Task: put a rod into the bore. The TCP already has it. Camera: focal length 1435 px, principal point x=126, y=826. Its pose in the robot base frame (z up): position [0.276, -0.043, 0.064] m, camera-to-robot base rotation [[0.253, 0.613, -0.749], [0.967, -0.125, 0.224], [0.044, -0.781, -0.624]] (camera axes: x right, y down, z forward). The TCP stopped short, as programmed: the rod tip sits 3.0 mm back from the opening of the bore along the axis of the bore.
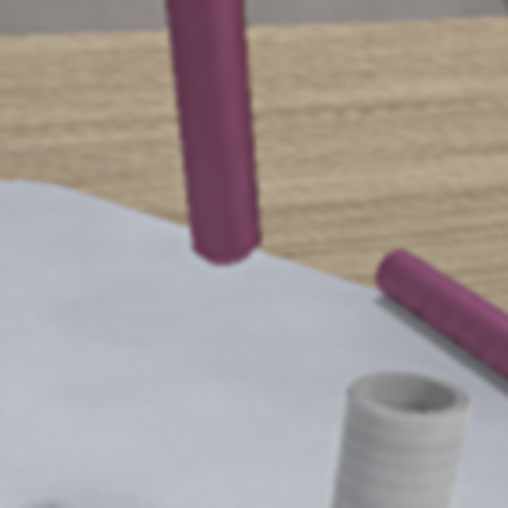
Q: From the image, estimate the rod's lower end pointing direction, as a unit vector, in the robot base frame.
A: [-0.05, 0.20, -0.98]

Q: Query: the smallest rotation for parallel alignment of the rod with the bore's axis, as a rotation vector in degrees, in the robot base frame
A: [-12, -3, 0]

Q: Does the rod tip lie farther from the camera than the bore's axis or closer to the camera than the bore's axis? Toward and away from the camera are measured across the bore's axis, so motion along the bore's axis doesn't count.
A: farther

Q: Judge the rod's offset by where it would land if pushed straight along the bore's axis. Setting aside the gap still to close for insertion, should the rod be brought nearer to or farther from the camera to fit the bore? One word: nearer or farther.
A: nearer

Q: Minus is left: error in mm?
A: -24.9 mm

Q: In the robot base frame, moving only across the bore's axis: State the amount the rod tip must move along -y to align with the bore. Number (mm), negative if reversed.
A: -9.1

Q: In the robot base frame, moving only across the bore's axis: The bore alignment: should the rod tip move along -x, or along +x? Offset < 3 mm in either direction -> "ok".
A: +x

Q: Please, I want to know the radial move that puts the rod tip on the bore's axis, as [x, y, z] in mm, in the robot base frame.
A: [42.5, 9.1, 0.0]
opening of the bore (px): x=409, y=393
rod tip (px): x=227, y=256
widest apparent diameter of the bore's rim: 96 px
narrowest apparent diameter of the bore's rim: 35 px
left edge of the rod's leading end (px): x=205, y=257
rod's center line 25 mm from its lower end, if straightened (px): x=245, y=51
